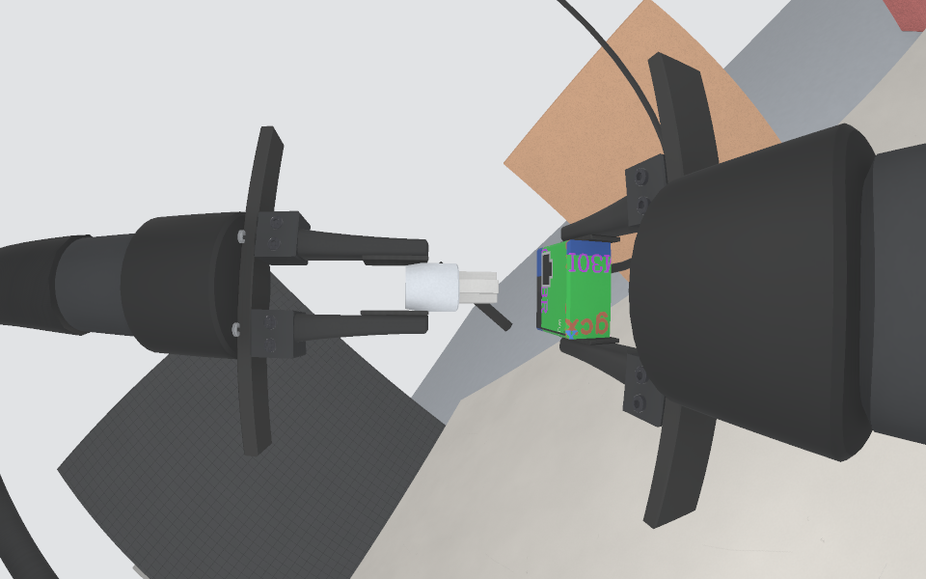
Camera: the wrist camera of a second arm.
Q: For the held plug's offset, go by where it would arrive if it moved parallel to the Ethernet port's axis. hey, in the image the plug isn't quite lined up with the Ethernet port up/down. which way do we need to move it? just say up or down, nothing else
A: up
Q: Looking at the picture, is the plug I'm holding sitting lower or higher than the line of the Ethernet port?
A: lower
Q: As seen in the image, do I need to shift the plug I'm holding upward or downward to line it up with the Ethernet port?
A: upward
